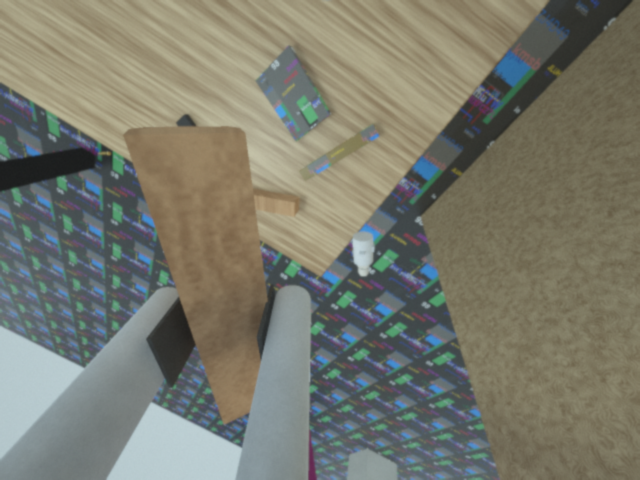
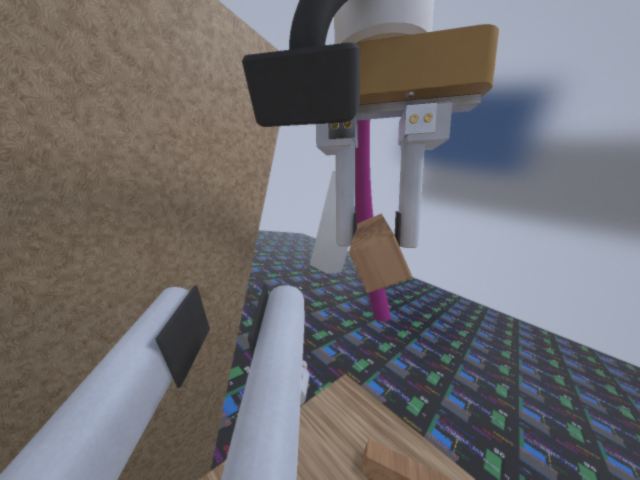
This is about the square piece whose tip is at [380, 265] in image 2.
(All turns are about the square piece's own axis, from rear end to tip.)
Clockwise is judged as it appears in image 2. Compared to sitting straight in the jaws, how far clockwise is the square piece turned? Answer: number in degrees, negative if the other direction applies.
-24
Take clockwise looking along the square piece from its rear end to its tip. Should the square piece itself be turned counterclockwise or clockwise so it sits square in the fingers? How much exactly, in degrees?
Counterclockwise, 24°
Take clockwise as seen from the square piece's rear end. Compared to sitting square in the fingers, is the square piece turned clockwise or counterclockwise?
Clockwise
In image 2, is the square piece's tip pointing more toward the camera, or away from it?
Toward
